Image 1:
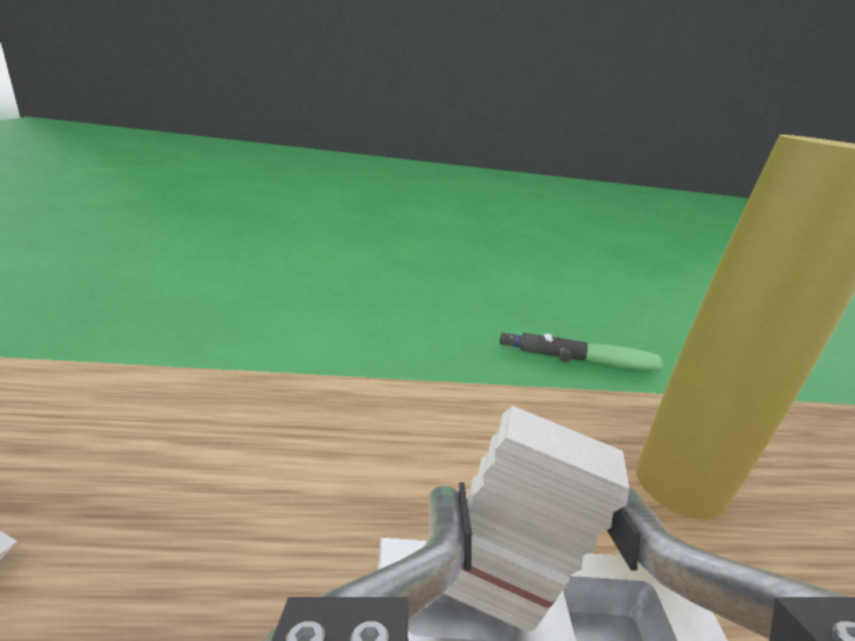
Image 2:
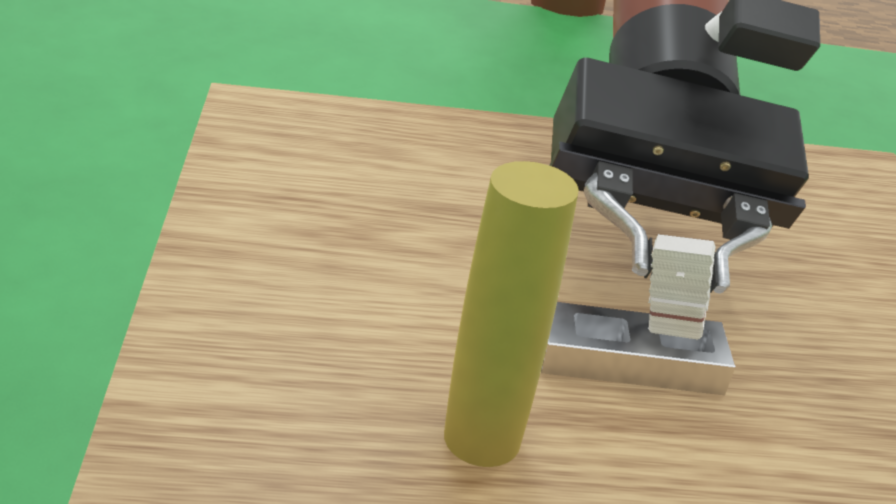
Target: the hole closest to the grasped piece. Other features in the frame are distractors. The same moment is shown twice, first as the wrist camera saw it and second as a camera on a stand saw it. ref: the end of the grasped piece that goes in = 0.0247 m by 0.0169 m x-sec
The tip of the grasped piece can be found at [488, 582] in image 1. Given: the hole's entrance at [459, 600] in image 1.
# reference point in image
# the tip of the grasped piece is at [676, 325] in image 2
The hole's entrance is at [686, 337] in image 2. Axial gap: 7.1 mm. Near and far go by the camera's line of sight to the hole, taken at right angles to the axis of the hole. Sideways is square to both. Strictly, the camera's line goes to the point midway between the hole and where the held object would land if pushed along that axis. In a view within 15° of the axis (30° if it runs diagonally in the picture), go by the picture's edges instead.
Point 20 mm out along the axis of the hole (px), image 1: [471, 548]
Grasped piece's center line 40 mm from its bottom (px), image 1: [554, 466]
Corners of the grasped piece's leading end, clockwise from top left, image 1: [451, 537], [535, 574], [531, 634], [436, 590]
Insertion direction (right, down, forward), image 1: [-0.11, 0.88, 0.46]
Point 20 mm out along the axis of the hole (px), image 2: [696, 304]
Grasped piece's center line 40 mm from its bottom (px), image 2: [683, 256]
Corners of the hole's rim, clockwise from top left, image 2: [656, 322], [709, 329], [716, 353], [661, 346]
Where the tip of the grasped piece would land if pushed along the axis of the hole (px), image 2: [673, 337]
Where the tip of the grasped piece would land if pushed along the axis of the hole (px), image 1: [483, 599]
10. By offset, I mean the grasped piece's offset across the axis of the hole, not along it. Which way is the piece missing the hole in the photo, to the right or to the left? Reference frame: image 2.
It's missing it to the left.
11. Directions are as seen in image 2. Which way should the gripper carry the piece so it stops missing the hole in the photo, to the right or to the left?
It should carry it to the right.
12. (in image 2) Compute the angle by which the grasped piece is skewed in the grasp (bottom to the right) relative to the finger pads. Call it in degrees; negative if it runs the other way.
17
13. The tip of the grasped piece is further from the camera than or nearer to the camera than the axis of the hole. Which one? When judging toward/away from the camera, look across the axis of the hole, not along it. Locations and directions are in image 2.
Nearer
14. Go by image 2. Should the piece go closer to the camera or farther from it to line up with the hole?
Farther
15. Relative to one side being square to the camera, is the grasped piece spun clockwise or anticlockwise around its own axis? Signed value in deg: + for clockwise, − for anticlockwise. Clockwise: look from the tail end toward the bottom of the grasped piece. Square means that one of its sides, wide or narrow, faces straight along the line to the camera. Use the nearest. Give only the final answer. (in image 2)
4
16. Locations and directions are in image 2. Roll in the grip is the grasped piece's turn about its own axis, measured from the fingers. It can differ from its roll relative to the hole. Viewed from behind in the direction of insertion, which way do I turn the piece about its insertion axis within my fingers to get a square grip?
Anticlockwise
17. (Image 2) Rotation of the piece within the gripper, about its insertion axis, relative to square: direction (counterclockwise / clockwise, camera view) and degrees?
clockwise, 15°
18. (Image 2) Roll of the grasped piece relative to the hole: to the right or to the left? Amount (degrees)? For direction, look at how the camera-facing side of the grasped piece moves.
Left, 15 degrees
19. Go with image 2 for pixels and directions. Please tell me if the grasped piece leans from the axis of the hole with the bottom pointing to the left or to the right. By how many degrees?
Right, 10 degrees
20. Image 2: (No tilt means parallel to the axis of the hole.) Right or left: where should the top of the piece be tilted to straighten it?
right
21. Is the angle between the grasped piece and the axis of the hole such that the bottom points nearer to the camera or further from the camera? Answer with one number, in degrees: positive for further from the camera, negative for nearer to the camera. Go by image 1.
-3
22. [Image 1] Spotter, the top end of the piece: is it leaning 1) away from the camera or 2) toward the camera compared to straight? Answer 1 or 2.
1
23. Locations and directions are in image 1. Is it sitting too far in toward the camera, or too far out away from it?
Too far out away from it
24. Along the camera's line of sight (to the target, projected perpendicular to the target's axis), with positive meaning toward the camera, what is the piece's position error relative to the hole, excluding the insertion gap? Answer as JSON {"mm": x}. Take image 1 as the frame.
{"mm": -2.7}
